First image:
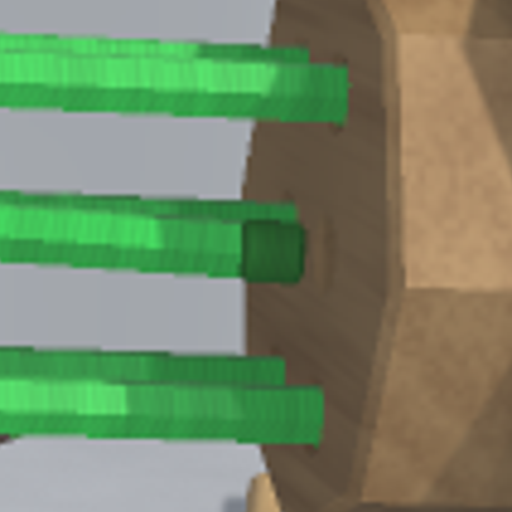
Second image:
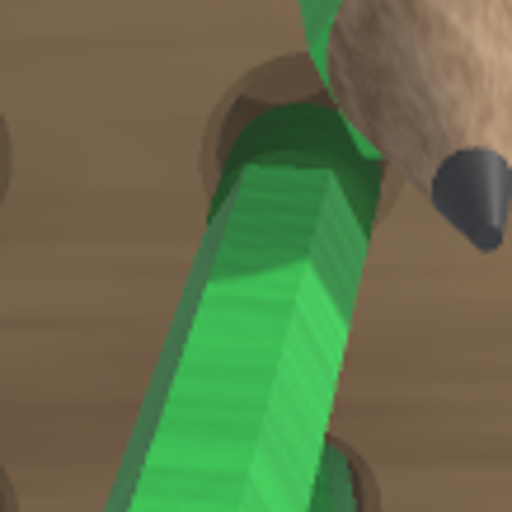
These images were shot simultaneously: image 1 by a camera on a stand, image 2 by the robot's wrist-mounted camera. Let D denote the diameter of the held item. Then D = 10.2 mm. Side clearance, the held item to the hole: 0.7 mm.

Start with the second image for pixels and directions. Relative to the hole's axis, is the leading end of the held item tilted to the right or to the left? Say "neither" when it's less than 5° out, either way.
Right

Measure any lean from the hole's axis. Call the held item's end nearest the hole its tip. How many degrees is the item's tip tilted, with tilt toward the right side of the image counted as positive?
9.7°

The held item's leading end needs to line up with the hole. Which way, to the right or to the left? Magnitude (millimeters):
0.3 mm right

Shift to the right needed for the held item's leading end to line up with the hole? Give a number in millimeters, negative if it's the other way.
0.3

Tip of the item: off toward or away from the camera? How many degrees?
Away, 2.5°

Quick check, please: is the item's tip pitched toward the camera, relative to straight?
No

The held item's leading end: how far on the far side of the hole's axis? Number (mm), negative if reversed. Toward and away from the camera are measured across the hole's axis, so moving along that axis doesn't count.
-0.1

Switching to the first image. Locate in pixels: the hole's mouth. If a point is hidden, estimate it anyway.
[324, 255]

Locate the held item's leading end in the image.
[303, 253]

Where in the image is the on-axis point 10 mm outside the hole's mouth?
[265, 253]

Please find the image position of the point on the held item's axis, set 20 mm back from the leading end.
[180, 245]

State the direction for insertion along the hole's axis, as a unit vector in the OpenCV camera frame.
[0.99, 0.04, 0.15]

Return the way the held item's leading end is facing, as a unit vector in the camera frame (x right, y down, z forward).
[1.00, 0.07, -0.02]

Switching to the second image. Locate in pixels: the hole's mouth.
[305, 157]

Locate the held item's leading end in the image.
[304, 176]

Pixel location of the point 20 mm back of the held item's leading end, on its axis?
[267, 300]

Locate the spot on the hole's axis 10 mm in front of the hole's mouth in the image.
[315, 216]

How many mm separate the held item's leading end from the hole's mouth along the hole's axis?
3.5 mm

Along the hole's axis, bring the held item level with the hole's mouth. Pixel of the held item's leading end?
[300, 156]

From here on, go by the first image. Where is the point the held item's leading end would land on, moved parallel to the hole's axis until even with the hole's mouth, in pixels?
[324, 254]
